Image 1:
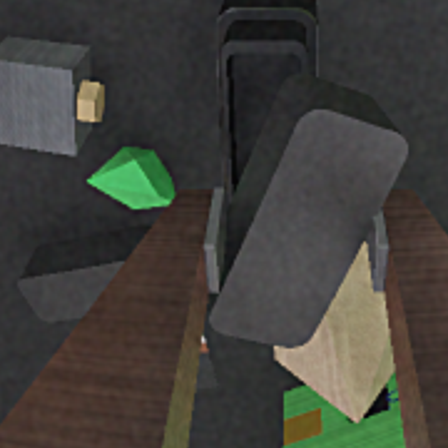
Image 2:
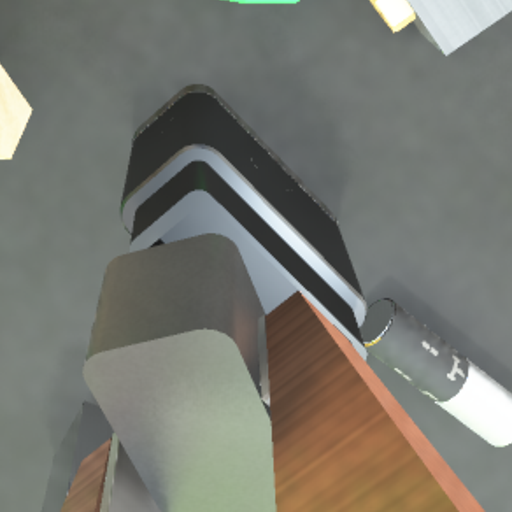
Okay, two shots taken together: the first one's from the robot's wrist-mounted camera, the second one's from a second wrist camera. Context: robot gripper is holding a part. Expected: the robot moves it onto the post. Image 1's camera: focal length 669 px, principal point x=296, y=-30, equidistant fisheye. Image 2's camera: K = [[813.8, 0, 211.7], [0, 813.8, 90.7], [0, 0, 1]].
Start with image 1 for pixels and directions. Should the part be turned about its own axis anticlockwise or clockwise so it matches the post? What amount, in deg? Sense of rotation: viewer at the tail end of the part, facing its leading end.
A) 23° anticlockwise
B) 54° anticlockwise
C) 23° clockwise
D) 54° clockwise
A
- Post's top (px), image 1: x=265, y=139
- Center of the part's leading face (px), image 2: x=217, y=360
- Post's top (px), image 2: x=251, y=303
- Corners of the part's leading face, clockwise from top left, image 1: x=288, y=66, x=384, y=100, x=289, y=295, x=199, y=272
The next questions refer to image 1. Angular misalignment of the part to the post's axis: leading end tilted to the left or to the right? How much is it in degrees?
Left, 9°
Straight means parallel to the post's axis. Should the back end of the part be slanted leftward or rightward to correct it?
It should be slanted leftward.
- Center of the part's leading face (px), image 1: x=288, y=191
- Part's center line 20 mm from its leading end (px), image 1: x=304, y=239
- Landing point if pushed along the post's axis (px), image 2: x=214, y=308
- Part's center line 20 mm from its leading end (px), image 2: x=212, y=462
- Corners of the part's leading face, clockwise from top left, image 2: x=96, y=260, x=229, y=226, x=322, y=448, x=206, y=471
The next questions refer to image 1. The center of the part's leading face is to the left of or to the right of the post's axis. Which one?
Right
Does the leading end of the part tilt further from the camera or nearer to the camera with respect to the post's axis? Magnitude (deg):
Further, 6°
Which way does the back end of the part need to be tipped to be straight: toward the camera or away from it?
The back end needs to be tipped away from the camera.
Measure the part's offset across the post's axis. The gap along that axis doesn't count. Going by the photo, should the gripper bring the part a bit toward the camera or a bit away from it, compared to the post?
A bit toward the camera, 3.7 mm.
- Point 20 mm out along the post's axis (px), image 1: x=261, y=185
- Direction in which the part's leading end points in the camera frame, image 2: [0.04, -0.47, 0.88]
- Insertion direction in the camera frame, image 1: [0.00, -0.26, 0.97]
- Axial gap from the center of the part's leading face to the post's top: 16.2 mm
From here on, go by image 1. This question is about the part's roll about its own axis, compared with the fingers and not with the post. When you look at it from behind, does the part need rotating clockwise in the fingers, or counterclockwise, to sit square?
counterclockwise
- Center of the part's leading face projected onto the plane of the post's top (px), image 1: x=289, y=153
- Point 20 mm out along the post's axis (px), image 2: x=259, y=370
